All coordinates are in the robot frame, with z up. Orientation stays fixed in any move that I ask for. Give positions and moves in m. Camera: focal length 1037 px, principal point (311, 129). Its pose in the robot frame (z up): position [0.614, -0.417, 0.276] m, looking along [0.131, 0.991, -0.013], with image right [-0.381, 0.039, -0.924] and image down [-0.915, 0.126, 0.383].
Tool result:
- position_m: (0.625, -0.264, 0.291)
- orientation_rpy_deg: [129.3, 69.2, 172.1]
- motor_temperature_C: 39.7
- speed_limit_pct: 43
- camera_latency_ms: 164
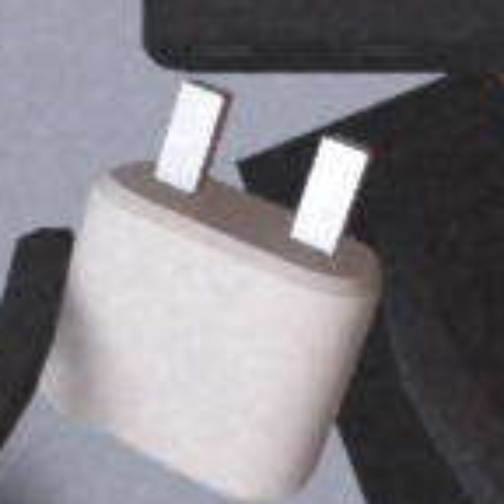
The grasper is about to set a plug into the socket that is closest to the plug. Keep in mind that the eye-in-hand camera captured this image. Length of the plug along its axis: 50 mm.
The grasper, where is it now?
(0.625, -0.264, 0.291)
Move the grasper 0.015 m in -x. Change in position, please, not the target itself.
(-0.015, 0.000, 0.000)
